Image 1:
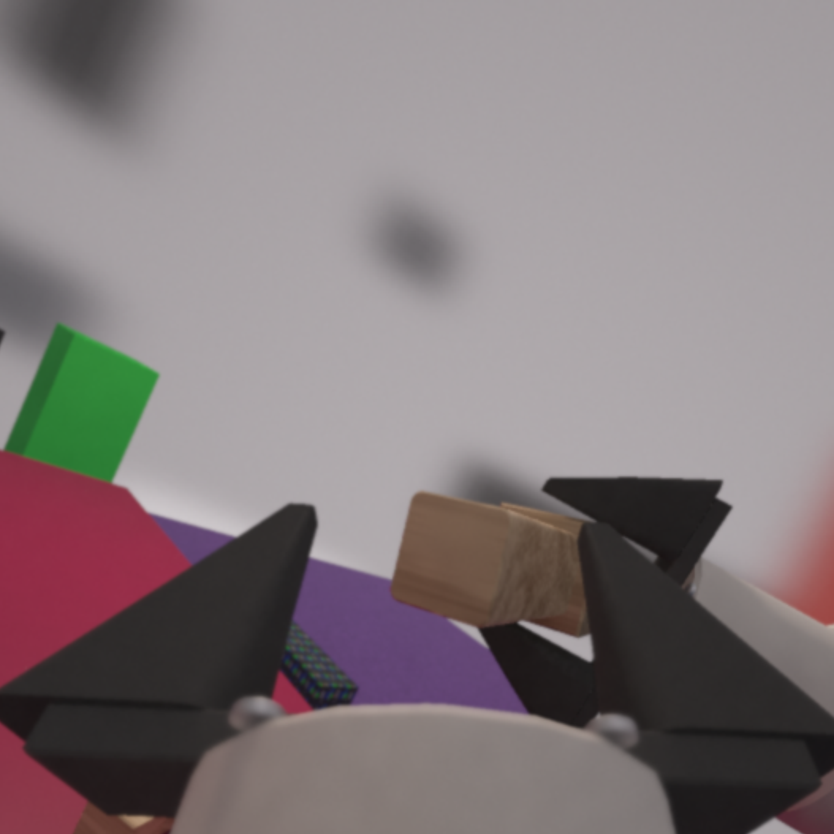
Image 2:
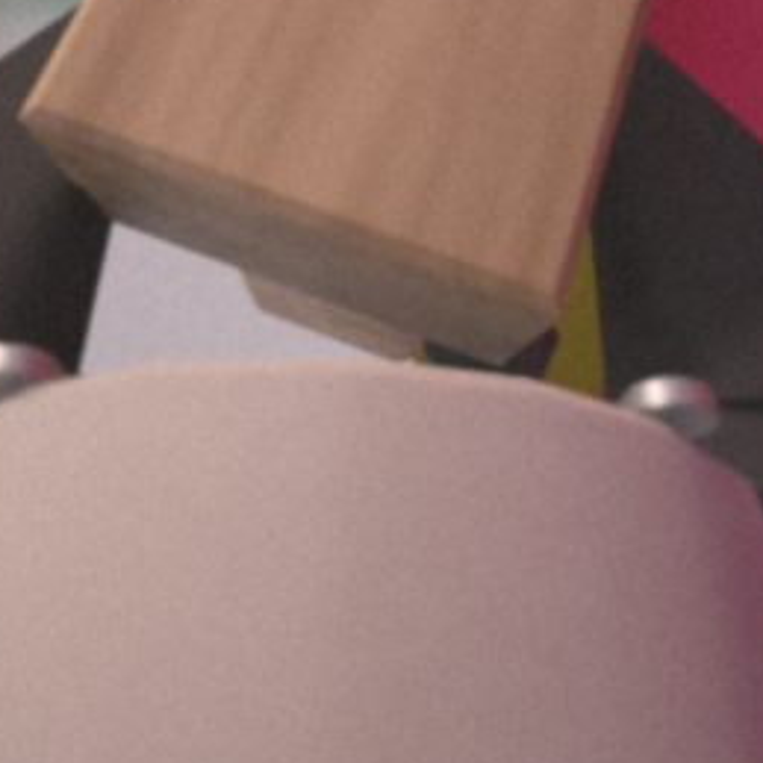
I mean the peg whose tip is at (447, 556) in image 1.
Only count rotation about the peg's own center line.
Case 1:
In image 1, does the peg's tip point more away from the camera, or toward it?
toward

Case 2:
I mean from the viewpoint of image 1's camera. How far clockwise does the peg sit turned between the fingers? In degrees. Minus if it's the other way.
-17

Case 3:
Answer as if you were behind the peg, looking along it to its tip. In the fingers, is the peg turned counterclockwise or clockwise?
clockwise

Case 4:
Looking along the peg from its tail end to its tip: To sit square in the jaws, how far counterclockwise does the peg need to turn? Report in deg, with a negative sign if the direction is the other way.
17

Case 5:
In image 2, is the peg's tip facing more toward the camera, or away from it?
away

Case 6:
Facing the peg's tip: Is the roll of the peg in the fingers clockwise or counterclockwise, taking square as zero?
counterclockwise
